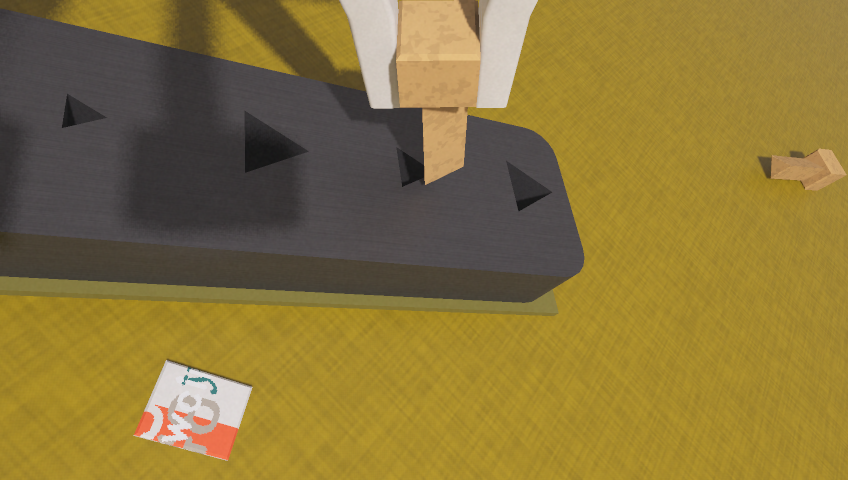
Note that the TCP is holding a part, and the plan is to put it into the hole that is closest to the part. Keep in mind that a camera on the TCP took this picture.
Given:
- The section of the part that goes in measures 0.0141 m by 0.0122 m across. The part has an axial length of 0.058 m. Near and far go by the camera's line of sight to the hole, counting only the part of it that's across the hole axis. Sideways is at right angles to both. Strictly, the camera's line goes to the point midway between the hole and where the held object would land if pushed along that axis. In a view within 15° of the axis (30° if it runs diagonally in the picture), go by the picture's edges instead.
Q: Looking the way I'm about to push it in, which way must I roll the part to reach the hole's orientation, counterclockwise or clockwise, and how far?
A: Counterclockwise, 9°.
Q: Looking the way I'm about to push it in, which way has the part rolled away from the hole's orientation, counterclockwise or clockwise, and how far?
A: Clockwise, 9°.
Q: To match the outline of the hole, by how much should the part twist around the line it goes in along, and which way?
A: Anticlockwise, 9°.
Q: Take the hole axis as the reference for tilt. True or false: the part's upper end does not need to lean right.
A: false
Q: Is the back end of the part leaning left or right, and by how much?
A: Left, 22°
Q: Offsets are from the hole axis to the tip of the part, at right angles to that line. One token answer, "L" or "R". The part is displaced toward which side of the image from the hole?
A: R
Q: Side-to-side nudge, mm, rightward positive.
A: -6.1 mm
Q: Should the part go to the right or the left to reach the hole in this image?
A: The left
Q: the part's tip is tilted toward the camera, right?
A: no
